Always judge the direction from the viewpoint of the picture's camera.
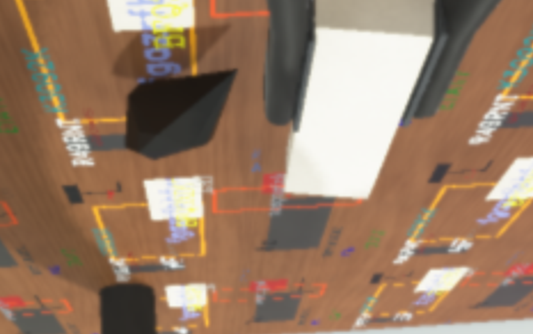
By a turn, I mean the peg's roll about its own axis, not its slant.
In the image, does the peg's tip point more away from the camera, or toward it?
away
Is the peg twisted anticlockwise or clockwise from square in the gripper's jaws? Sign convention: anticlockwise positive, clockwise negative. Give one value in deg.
-8
